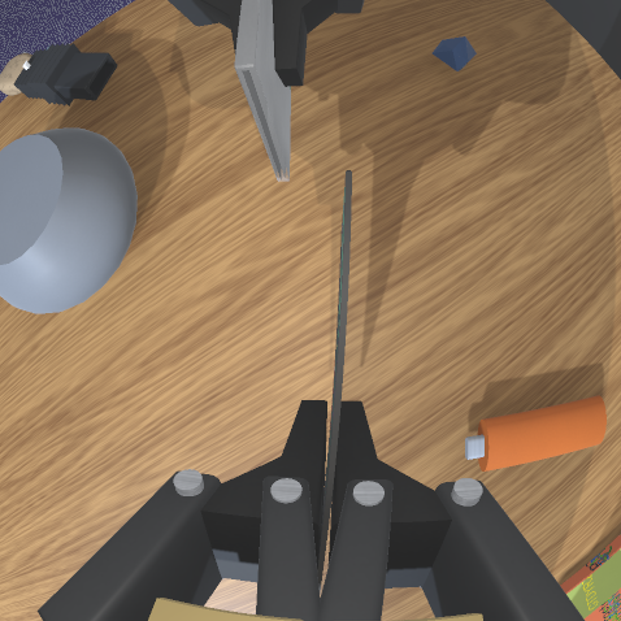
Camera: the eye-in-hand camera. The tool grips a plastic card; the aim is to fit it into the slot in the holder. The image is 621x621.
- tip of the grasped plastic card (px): [345, 211]
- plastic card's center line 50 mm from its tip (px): [331, 446]
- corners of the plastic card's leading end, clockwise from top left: [345, 172], [351, 173], [344, 231], [341, 231]
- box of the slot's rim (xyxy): [243, 73, 284, 179]
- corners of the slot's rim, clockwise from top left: [243, 74], [250, 73], [284, 179], [280, 179]
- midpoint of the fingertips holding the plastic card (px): [330, 439]
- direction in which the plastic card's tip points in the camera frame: [0.05, -1.00, -0.07]
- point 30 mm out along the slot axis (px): [265, 255]
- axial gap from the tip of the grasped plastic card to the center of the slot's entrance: 2.22 cm
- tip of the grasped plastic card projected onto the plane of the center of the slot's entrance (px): [341, 120]
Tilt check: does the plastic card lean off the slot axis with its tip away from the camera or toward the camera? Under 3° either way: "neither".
toward
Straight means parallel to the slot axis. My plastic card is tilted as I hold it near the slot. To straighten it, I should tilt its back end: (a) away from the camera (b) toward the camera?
b
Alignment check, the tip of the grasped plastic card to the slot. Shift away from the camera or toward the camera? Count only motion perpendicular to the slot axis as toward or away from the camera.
away
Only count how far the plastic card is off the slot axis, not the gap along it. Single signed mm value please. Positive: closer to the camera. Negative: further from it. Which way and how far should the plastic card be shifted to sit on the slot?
-8.8
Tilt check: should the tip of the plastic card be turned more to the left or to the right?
left
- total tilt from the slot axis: 6.7°
